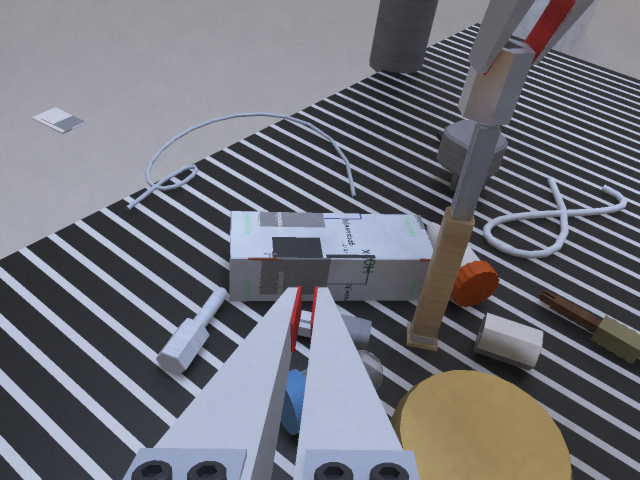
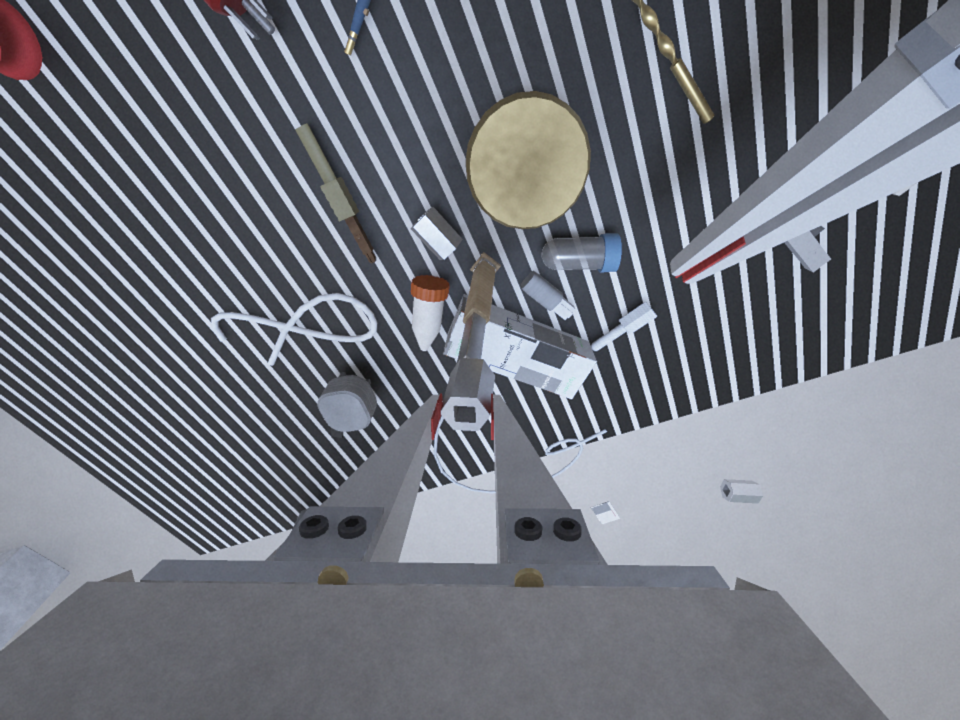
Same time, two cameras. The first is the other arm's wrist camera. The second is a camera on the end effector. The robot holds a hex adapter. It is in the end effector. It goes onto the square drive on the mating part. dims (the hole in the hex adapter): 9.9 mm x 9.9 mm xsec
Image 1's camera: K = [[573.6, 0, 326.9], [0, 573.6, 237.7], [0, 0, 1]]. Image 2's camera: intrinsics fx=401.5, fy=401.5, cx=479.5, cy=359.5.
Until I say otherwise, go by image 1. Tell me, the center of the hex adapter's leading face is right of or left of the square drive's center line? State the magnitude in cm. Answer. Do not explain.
left, 0.36 cm
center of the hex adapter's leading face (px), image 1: [482, 115]
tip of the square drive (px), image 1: [489, 123]
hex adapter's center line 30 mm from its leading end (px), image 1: [507, 44]
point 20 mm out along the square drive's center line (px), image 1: [503, 78]
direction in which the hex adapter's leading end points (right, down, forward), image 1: [-0.16, 0.80, 0.58]
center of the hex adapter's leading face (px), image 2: [472, 374]
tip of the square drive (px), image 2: [467, 366]
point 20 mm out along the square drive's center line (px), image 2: [463, 391]
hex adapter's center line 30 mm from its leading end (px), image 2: [464, 414]
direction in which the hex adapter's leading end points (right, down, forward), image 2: [0.10, -0.57, 0.82]
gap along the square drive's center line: 0.30 cm
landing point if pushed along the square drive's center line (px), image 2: [473, 370]
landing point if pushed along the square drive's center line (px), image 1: [480, 122]
